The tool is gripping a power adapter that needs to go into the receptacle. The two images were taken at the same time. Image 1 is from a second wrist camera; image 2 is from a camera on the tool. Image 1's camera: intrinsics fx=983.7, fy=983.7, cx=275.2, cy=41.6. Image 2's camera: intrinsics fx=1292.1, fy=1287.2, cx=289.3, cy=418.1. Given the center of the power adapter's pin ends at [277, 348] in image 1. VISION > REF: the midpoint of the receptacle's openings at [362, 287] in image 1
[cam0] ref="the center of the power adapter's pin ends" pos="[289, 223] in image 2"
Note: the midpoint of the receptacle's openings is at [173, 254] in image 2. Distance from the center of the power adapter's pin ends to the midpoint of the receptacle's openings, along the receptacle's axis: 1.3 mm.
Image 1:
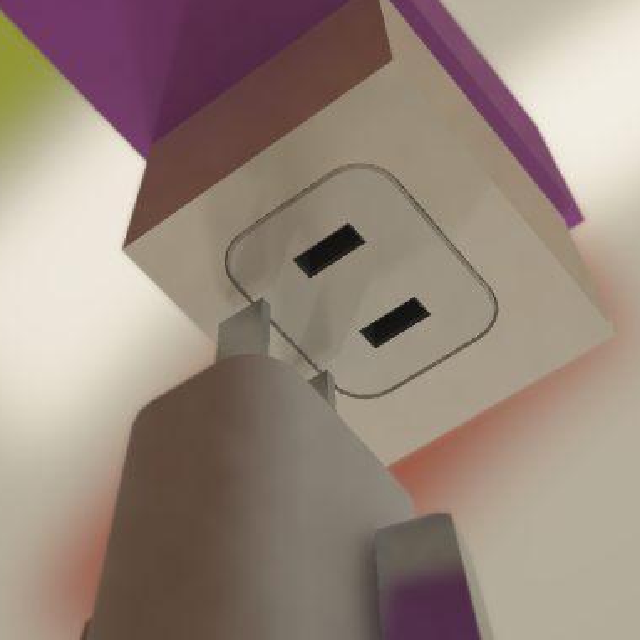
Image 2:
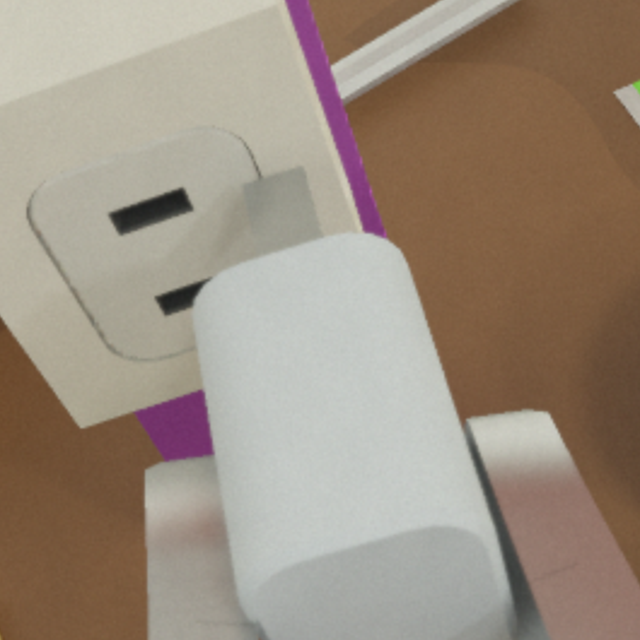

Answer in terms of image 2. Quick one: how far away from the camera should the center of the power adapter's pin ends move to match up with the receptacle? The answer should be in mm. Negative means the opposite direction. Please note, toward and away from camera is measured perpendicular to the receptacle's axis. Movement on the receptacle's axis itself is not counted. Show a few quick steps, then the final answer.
Image 2: leading end at [289, 223], receptacle at [173, 254]
Image 1: leading end at [277, 348], receptacle at [362, 287]
Let g be the gap along the axis, d the offset away from image 2's camera, and s the offset to the right in image 2
s ≈ 12.3 mm
In image 2 it looks -1.4 mm out along the axis: 0.67 g + 0.74 d - 0.05 s = -1.4
In image 1 it looks 6.1 mm out along the axis: 0.59 g - 0.75 d + 0.29 s = 6.1
Solving: g = 1.4 mm, d = -2.3 mm
Final answer: 2.3

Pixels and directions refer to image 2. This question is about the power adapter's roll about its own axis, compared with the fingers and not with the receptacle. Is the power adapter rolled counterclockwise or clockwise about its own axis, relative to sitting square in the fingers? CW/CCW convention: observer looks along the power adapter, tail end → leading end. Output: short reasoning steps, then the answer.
Across its leading end, its midline runs from [260, 233] to [319, 214]
Square in the fingers, that would run from [259, 227] to [320, 220]
So it's rolled about 13° counterclockwise
Final answer: Counterclockwise

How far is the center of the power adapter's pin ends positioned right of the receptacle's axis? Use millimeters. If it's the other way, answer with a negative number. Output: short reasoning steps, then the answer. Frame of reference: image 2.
Leading end at [289, 223], receptacle at [173, 254]
Gap along the axis ≈ 1.3 mm
Pushed straight in, it lands at [287, 215]
Its miss has a component of 119.6 px right
Scale that way ≈ 9.71 px/mm
Offset = 119.6 / 9.71 = 12.3 mm
Final answer: 12.3

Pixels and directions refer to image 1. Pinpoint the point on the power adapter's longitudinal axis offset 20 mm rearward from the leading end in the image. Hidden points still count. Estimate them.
[274, 483]

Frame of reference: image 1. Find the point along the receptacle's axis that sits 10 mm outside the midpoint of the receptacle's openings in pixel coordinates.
[368, 344]

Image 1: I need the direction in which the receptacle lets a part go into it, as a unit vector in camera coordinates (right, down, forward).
[0.02, -0.38, 0.93]

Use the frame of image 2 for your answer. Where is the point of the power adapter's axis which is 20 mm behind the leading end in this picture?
[325, 366]

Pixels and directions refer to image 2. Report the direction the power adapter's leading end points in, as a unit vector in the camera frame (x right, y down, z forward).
[-0.16, -0.75, 0.64]

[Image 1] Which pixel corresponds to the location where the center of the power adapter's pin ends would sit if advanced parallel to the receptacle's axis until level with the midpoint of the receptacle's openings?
[277, 341]
